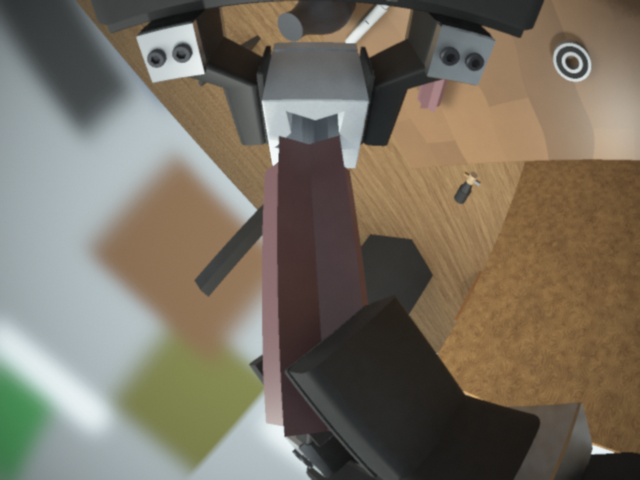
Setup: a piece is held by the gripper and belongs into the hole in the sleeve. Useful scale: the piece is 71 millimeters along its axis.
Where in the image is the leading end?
(308, 162)
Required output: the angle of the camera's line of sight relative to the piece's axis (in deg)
49°
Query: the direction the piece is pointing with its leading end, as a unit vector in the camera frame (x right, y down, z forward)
[-0.06, -0.90, 0.43]
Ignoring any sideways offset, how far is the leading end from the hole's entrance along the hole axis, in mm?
10.0 mm
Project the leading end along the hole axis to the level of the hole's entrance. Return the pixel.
(308, 138)
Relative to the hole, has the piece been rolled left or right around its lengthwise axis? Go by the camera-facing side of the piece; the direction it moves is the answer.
right
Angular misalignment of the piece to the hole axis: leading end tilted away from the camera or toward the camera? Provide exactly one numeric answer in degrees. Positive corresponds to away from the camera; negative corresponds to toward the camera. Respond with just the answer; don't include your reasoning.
1
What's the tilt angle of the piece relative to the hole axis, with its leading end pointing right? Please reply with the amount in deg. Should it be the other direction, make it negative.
-3
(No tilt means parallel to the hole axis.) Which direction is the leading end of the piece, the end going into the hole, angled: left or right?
left
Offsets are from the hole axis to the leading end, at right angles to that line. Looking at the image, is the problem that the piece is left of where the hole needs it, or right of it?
It's left of it.
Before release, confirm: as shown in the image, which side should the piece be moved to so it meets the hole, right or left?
Right
